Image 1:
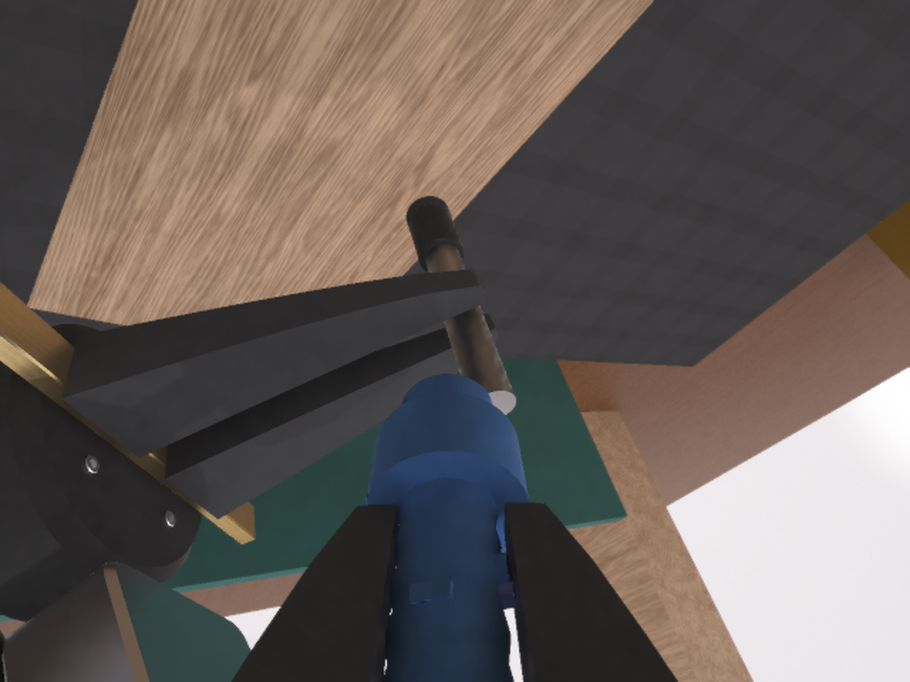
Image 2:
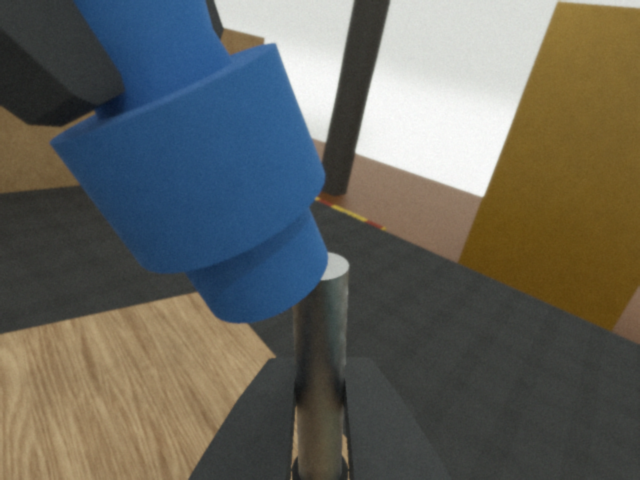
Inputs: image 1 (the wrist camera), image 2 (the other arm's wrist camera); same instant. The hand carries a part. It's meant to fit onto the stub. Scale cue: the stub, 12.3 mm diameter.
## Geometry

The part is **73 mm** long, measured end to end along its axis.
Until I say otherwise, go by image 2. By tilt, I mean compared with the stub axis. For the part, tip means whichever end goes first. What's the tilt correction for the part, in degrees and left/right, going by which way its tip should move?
20.0° left

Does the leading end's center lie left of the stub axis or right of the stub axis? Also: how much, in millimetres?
10.1 mm left

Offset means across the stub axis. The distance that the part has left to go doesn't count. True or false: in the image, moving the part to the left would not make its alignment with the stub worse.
False

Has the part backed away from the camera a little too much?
No

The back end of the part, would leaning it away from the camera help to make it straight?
Yes

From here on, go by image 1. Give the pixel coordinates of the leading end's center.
(447, 412)

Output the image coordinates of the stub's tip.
(494, 405)

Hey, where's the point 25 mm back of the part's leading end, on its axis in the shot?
(447, 482)

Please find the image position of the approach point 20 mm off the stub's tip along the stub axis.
(516, 469)

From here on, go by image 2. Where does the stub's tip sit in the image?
(320, 265)

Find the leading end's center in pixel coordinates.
(268, 276)

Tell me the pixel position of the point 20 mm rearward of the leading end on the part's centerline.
(216, 180)

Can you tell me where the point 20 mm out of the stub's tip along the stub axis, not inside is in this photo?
(320, 173)

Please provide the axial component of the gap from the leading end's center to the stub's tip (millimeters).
4.2

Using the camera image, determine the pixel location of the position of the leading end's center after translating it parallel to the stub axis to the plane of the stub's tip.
(269, 295)

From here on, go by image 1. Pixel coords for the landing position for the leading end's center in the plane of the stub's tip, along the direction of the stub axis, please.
(443, 399)
